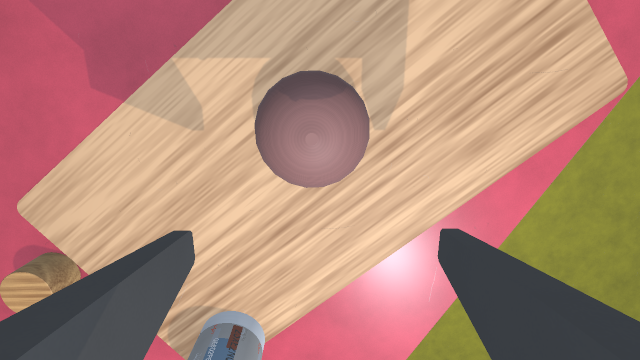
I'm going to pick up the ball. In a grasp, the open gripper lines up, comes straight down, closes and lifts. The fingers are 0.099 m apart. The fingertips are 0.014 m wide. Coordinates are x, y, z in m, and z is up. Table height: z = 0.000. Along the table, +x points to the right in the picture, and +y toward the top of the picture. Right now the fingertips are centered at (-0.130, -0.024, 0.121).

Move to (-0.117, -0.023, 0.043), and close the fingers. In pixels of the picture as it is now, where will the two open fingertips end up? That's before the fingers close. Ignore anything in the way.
(257, 186) and (414, 185)

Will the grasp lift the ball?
No.

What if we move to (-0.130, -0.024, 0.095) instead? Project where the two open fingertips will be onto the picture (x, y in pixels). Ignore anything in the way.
(213, 220) and (419, 218)

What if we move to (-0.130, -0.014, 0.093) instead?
(212, 198) and (420, 197)

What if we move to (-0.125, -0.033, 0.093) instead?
(224, 236) and (425, 234)

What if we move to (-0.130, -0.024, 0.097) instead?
(211, 222) and (421, 221)

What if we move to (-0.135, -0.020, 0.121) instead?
(179, 236) and (427, 234)

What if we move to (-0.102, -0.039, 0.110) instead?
(268, 263) and (488, 262)

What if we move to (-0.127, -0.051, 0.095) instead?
(221, 270) and (419, 268)

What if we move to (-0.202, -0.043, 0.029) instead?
(136, 209) and (282, 208)
